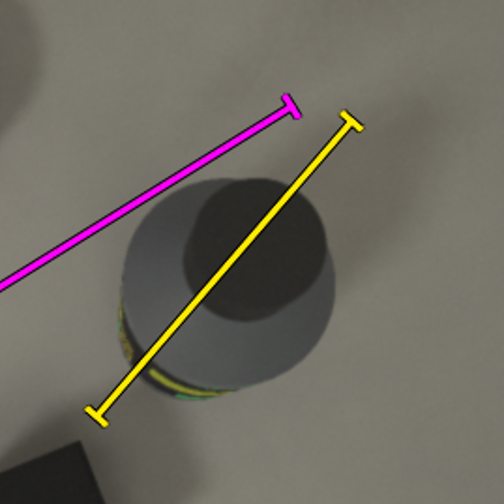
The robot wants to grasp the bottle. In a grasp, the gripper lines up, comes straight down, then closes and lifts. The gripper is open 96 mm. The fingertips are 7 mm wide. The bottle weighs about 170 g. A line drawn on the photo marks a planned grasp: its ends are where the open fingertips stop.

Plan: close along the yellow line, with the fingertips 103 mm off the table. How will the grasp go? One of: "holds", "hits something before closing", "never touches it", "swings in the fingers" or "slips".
holds
